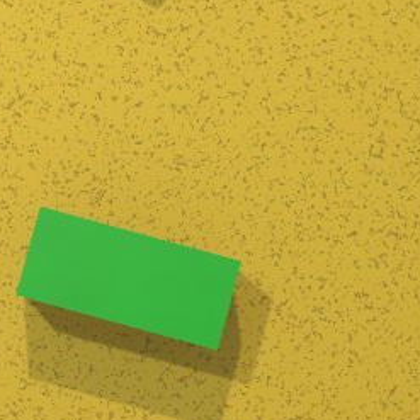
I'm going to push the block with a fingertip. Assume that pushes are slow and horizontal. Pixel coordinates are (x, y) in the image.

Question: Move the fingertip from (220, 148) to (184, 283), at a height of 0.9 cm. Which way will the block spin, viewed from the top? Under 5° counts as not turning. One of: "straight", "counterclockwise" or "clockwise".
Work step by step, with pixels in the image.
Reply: In the image, it goes mostly down.
The center of mass is at (127, 278).
The push's line passes right of the center of mass.
Pushing down, right of the center of mass, turns it clockwise.
Answer: clockwise
